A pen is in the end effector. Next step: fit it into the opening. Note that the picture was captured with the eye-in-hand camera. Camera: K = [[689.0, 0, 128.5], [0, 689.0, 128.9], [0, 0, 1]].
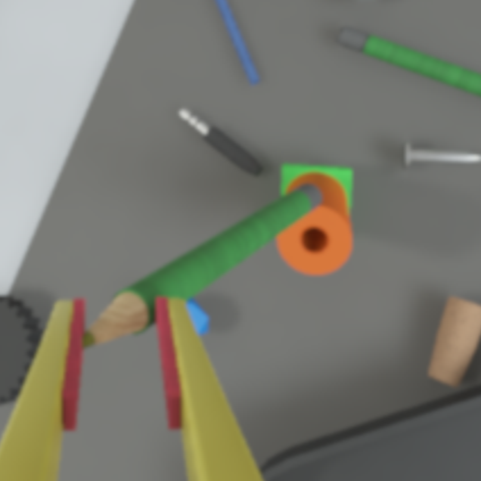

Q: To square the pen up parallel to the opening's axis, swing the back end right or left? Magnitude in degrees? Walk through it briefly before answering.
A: Leading end at (309, 195)
50 mm back along its center line: (237, 242)
If it were straight, that would be at (305, 259)
The difference has a component of 69.6 px left
At about 4.78 px/mm, that's 69.6 / 4.78 = 14.6 mm
Its back end leans asin(14.6 / 50) = 17° that way, so its leading end points right
Final answer: right, 17 degrees
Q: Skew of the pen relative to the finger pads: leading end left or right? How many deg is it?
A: right, 33 degrees
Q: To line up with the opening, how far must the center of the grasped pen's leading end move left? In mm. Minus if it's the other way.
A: -1.8
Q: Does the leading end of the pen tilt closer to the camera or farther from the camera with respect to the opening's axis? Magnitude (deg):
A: farther, 2 degrees
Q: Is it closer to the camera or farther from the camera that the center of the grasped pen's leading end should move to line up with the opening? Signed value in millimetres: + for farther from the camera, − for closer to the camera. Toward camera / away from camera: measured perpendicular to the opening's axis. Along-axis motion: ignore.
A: +15.6
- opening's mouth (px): (314, 240)
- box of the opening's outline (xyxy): [300, 227, 328, 253]
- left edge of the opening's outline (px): (300, 239)
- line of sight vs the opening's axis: 19 degrees
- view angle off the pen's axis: 22 degrees
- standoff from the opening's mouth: 8.1 mm
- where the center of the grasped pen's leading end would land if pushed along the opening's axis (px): (310, 188)
